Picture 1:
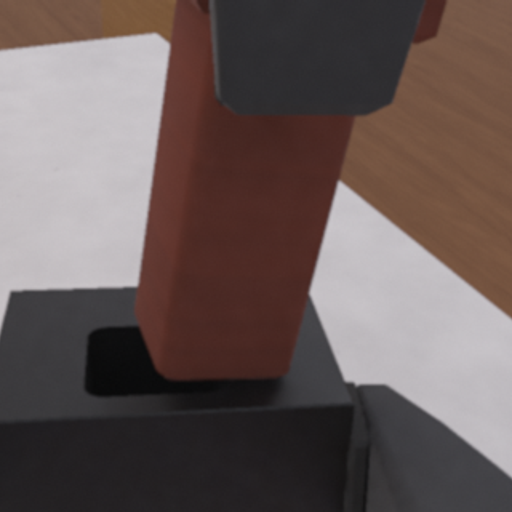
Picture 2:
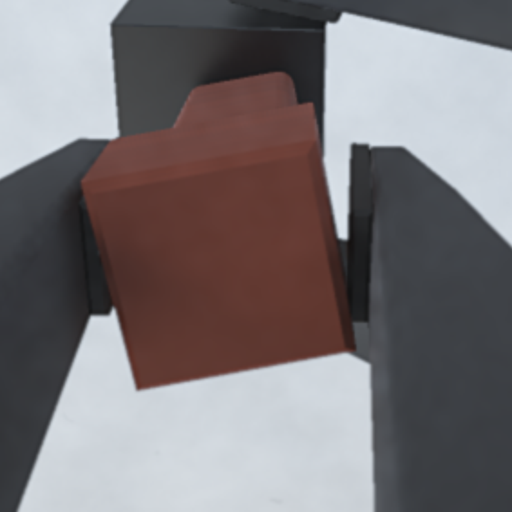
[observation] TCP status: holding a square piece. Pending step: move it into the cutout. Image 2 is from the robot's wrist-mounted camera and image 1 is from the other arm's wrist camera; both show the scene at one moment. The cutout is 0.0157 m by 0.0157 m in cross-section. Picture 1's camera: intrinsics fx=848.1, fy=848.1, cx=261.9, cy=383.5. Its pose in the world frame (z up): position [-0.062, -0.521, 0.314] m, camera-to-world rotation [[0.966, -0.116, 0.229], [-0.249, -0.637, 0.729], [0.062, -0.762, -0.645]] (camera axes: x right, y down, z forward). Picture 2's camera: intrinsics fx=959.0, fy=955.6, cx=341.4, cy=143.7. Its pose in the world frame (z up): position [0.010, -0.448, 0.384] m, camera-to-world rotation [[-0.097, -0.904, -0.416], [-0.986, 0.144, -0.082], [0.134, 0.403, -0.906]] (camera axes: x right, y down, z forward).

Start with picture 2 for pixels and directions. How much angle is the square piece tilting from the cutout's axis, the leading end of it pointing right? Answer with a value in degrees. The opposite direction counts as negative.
-1
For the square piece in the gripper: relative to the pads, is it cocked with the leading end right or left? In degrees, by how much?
Left, 3°
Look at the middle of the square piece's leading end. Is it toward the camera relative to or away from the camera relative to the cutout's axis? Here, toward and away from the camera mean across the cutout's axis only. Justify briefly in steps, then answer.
Picture 2: leading end at (249, 128), cutout at (246, 161)
Picture 1: leading end at (209, 345), cutout at (155, 357)
Let g be the gap along the axis, d the offset away from picture 2's camera, and s the offset to the right in picture 2
s ≈ -0.7 mm
In picture 2 it looks -4.8 mm out along the axis: 0.44 g + 0.9 d + 0.01 s = -4.8
In picture 1 it looks 1.1 mm out along the axis: 0.86 g + 0.11 d - 0.5 s = 1.1
Solving: g = 1.7 mm, d = -6.1 mm
Answer: Toward
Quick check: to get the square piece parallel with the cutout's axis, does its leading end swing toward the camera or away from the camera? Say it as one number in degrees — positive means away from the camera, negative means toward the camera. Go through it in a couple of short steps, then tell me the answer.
Leading end at (249, 128)
50 mm back along its center line: (225, 256)
If it were straight, that would be at (202, 331)
The difference has a component of 73.6 px toward the camera
At about 8.66 px/mm, that's 73.6 / 8.66 = 8.5 mm
Its rear end leans asin(8.5 / 50) = 10° that way, so its leading end points away from the camera
Answer: -10
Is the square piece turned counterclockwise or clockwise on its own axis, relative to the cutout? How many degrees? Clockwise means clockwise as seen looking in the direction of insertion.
Counterclockwise, 11°
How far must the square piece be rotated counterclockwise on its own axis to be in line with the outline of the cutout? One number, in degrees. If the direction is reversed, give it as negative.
-11
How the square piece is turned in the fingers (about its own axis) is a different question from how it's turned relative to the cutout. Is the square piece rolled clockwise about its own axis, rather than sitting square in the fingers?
No
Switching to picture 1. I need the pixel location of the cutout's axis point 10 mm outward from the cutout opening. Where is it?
(151, 278)
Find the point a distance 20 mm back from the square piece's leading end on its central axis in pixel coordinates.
(241, 180)
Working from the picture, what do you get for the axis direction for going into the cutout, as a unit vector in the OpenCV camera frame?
[-0.03, 0.84, 0.54]
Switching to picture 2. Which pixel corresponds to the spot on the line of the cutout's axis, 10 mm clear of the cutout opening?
(240, 192)
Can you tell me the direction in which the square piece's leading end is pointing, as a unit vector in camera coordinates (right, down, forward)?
[-0.05, -0.26, 0.96]
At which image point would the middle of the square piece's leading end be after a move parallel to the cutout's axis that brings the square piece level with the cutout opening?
(250, 123)
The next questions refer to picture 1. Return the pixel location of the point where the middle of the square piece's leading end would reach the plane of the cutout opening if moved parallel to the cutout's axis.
(209, 357)
